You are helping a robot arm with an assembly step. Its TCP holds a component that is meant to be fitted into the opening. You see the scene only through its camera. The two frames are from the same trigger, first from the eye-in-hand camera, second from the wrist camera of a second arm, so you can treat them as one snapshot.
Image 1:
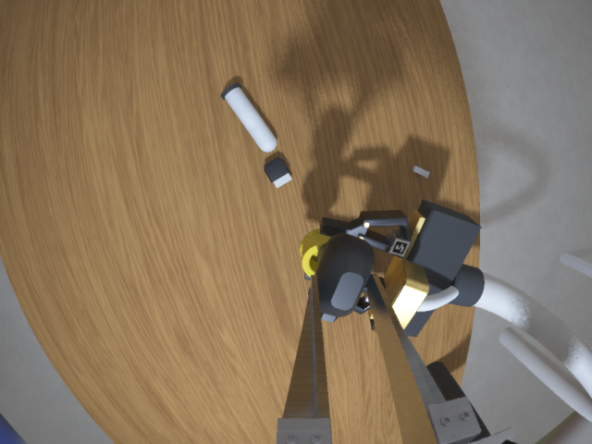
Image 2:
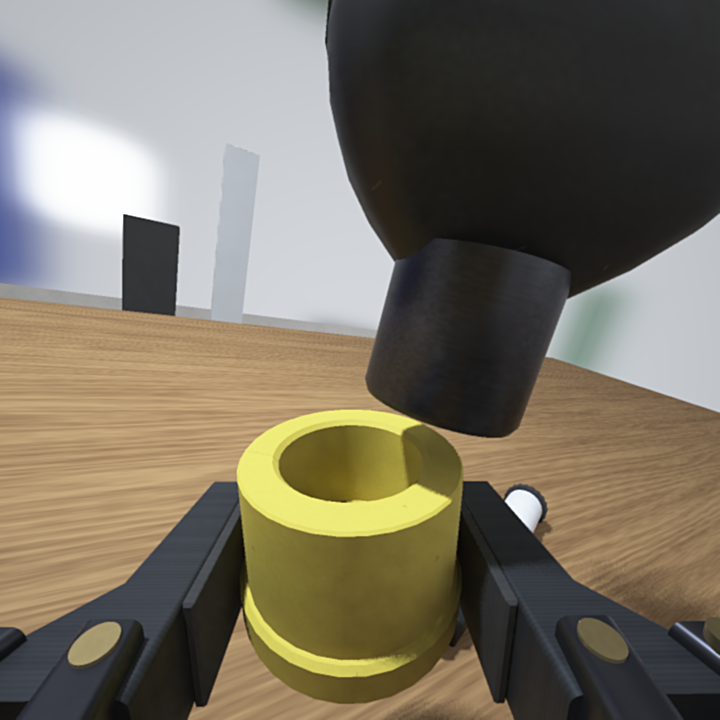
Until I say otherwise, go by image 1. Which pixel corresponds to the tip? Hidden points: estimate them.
[332, 255]
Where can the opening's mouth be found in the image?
[324, 263]
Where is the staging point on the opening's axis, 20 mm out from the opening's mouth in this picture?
[325, 275]
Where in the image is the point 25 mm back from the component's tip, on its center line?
[336, 265]
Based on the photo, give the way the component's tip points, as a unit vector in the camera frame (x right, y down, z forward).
[0.00, -0.17, 0.99]
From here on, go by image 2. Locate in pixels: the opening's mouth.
[350, 451]
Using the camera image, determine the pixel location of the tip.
[436, 403]
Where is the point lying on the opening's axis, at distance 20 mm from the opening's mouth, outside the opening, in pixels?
[350, 345]
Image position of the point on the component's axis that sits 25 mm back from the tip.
[482, 256]
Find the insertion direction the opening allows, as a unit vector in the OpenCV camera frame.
[0.00, 0.97, 0.26]
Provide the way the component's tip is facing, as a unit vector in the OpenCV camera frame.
[-0.24, 0.95, 0.20]
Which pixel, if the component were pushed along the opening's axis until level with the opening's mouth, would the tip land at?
[432, 455]
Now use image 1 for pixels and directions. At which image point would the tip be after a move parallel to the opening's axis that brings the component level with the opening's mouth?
[330, 249]
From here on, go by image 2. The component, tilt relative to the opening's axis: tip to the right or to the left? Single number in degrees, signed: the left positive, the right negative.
13.3
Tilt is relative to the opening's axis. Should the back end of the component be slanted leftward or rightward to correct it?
It should be slanted leftward.
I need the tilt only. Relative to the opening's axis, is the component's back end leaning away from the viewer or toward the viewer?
away
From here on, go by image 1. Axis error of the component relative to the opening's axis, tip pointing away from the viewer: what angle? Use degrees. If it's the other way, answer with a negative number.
13.8
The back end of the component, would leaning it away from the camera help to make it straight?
Yes
